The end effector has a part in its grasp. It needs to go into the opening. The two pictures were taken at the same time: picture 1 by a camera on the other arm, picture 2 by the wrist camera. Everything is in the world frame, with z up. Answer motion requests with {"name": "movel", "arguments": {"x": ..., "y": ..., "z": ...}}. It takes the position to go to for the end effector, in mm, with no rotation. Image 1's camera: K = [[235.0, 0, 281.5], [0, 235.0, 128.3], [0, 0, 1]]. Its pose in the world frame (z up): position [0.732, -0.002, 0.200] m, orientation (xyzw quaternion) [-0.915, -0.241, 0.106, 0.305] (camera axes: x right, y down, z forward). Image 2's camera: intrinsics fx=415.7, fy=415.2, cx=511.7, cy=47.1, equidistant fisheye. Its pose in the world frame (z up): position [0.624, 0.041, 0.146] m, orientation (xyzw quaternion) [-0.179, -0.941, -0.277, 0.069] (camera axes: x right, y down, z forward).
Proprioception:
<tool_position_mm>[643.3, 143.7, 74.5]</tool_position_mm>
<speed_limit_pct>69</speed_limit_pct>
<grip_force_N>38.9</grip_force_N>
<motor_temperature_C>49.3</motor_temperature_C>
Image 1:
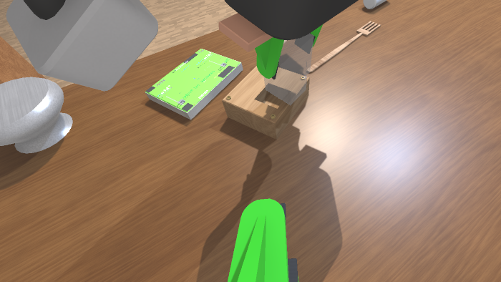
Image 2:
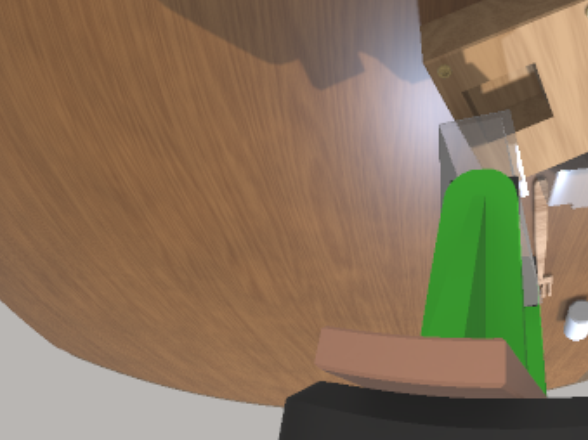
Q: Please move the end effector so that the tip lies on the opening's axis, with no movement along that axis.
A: {"name": "movel", "arguments": {"x": 628.4, "y": 137.2, "z": 74.5}}
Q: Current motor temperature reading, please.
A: 49.3 C
